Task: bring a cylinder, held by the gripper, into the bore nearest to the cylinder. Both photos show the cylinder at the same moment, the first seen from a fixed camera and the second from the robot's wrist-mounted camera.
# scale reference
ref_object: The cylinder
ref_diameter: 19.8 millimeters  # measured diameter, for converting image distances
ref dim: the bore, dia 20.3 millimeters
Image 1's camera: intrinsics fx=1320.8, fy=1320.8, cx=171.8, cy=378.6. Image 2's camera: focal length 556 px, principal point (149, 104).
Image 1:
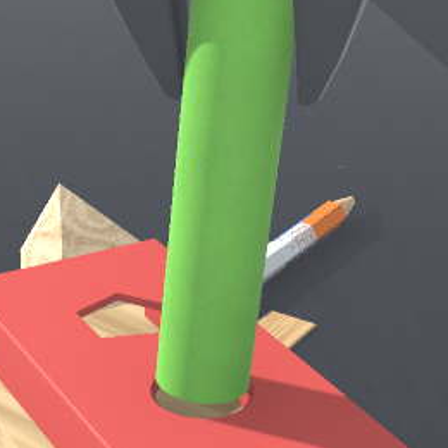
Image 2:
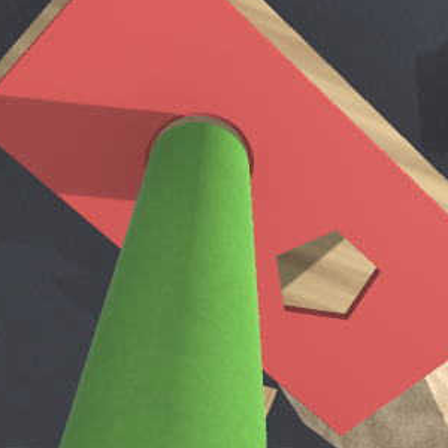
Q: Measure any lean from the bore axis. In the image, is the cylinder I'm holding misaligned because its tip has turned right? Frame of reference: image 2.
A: Yes

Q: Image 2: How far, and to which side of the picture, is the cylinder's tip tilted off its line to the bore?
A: 4° to the right

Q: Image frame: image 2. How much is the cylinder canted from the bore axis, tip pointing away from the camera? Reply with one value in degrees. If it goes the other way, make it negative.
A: -4

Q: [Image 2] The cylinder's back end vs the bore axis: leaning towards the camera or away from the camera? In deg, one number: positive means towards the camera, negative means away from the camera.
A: -4
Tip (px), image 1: (202, 380)
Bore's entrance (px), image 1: (202, 389)
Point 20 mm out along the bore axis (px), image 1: (203, 307)
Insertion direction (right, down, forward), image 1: [0.00, 0.85, 0.52]
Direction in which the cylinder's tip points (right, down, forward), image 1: [-0.09, 0.87, 0.48]
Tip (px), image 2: (198, 168)
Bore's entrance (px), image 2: (198, 164)
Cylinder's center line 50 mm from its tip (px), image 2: (174, 366)
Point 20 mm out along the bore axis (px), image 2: (199, 209)
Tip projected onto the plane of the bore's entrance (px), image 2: (198, 163)
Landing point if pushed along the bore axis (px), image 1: (202, 390)

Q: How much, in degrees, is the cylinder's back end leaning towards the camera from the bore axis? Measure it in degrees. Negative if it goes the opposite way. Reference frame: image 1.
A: -3
